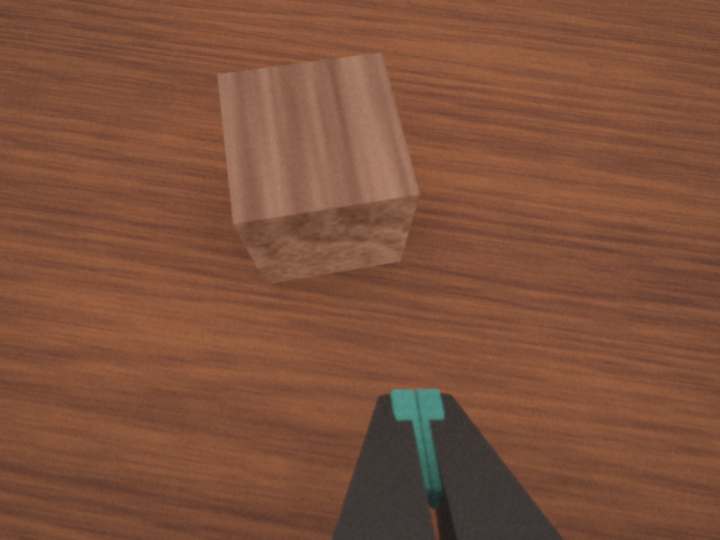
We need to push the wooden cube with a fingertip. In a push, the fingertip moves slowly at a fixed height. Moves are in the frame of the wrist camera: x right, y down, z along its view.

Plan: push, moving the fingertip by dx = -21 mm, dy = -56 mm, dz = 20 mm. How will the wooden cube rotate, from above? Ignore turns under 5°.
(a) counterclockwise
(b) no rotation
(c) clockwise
b

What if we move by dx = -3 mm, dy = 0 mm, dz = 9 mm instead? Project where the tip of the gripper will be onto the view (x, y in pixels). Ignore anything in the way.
[397, 388]

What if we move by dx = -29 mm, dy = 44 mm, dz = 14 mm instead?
[305, 539]

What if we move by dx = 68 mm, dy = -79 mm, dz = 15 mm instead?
[648, 106]

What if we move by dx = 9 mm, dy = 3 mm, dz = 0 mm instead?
[448, 412]

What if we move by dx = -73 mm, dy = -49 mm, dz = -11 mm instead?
[97, 197]
